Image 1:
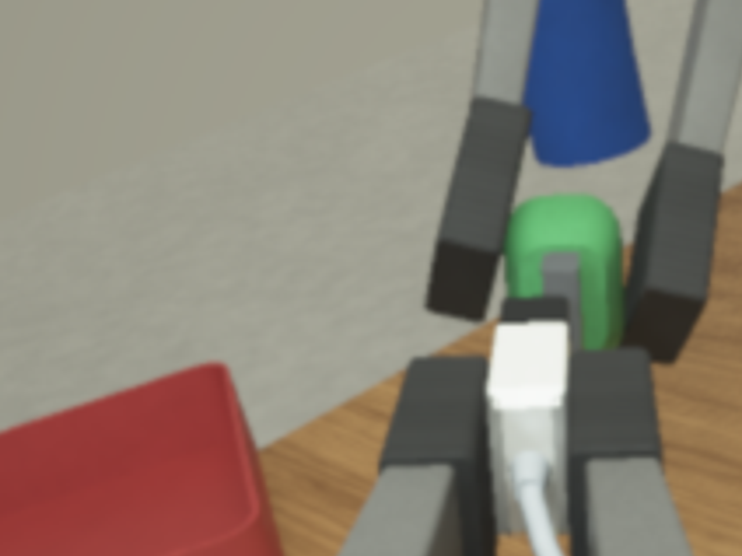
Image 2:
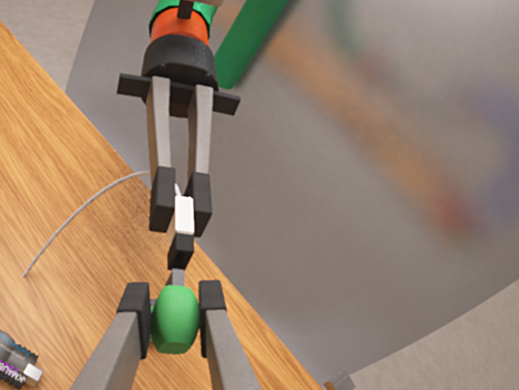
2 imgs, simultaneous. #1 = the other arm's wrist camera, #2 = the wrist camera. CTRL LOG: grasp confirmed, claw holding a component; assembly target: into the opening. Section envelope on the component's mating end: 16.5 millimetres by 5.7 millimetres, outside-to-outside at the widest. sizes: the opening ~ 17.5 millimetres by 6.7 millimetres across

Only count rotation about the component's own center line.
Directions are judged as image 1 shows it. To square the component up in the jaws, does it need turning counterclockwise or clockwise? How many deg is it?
Clockwise, 16°
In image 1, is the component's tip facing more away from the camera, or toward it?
Toward
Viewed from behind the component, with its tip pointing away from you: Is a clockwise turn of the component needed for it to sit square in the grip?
No
